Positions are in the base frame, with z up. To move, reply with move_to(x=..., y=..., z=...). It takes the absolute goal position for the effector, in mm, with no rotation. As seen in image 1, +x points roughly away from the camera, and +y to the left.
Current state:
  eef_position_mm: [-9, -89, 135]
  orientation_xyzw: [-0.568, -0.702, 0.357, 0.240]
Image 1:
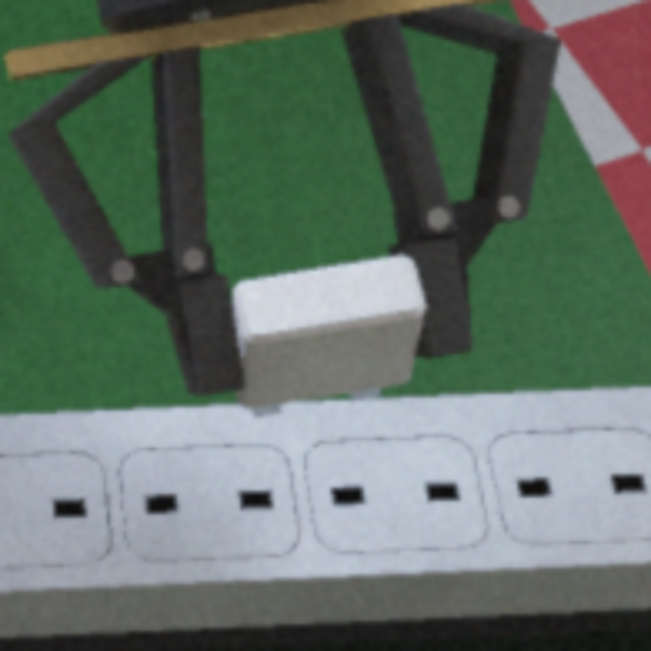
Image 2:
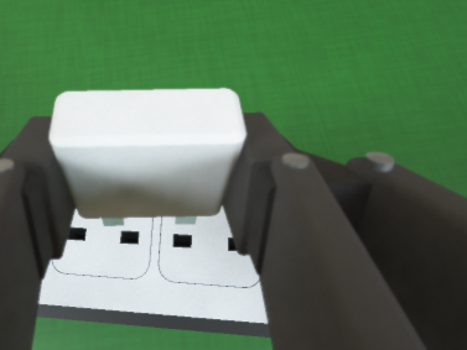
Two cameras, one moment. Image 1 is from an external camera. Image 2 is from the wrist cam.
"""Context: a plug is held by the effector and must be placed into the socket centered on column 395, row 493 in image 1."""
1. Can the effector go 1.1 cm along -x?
move_to(x=-20, y=-89, z=135)
